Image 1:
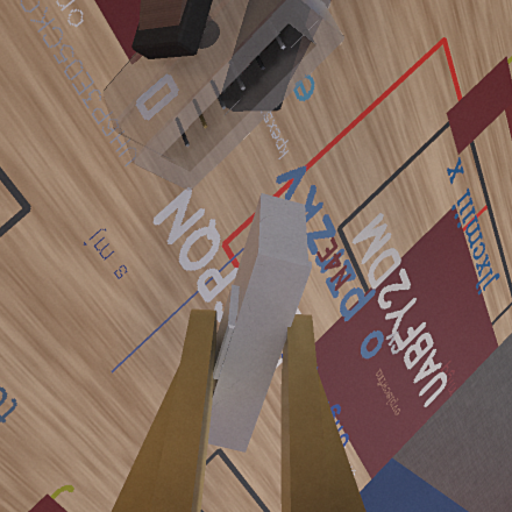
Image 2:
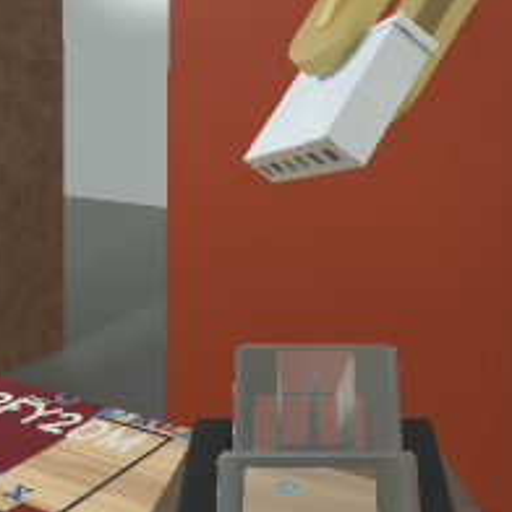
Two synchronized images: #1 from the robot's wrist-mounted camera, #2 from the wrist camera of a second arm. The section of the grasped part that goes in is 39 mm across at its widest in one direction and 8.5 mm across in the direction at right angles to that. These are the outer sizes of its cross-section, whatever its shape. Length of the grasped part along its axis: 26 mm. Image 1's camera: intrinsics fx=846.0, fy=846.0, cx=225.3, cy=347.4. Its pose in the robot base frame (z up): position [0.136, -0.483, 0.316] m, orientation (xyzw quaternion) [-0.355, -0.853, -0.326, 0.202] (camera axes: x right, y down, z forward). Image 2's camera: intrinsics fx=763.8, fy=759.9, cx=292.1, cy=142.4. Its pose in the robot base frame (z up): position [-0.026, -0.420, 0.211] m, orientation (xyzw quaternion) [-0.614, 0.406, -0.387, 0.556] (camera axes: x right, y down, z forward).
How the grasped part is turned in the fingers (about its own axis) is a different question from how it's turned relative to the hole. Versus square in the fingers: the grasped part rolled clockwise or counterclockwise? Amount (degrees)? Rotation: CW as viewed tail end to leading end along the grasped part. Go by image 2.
13 degrees clockwise
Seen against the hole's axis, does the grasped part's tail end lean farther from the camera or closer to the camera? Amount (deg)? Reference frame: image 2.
3 degrees closer
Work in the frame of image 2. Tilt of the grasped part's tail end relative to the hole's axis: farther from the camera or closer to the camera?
closer
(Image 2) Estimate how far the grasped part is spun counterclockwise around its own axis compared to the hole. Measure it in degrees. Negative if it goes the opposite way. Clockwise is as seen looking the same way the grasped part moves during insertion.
28
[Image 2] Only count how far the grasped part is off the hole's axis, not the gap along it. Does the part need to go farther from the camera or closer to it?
Closer to the camera, by 14 mm.
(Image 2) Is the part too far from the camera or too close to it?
Too far from the camera, by 14 mm.
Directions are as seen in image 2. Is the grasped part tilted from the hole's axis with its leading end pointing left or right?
left
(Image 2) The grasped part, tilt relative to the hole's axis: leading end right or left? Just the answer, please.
left
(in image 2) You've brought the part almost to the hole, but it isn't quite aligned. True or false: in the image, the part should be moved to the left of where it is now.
False
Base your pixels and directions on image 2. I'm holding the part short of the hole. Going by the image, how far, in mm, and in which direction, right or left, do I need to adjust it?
2 mm, right
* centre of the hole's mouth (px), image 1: (235, 102)
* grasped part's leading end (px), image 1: (254, 286)
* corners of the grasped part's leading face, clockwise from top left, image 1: (261, 192), (304, 203), (249, 368), (210, 358)
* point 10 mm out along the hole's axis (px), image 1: (250, 134)
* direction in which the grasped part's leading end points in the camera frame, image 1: [0.05, -0.55, 0.83]
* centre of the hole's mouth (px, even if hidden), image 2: (311, 375)
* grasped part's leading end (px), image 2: (295, 163)
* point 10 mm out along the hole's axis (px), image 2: (310, 306)
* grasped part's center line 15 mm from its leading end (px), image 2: (335, 99)
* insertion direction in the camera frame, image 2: [0.00, 0.91, -0.42]
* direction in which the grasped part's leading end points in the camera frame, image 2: [-0.50, 0.80, -0.32]
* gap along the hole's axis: 40 mm
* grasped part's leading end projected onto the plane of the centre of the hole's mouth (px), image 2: (296, 387)
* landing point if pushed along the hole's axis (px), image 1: (199, 150)
